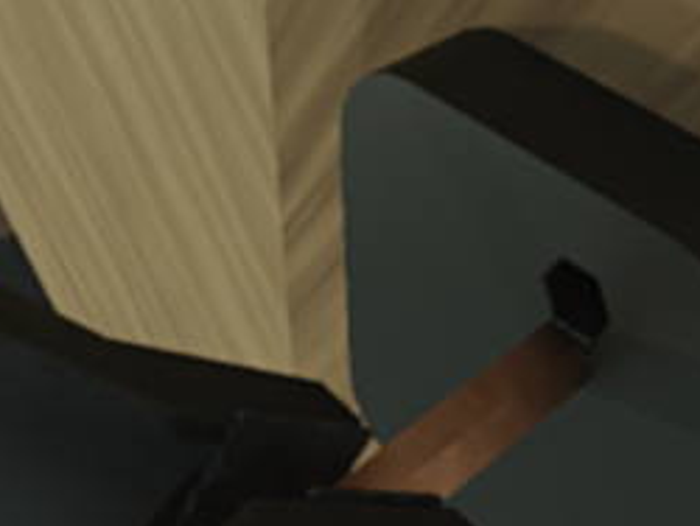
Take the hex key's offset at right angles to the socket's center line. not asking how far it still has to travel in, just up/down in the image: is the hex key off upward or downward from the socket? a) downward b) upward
a

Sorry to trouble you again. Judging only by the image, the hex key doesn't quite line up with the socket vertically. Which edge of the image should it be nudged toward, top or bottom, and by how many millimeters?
Top, 3.7 mm

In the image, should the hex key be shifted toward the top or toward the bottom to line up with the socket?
Toward the top

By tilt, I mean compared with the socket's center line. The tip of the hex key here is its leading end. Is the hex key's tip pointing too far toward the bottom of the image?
No

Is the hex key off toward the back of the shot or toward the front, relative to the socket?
Toward the back

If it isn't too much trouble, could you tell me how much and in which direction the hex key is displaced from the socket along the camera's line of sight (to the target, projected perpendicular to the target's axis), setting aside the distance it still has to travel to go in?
5.0 mm away from the camera
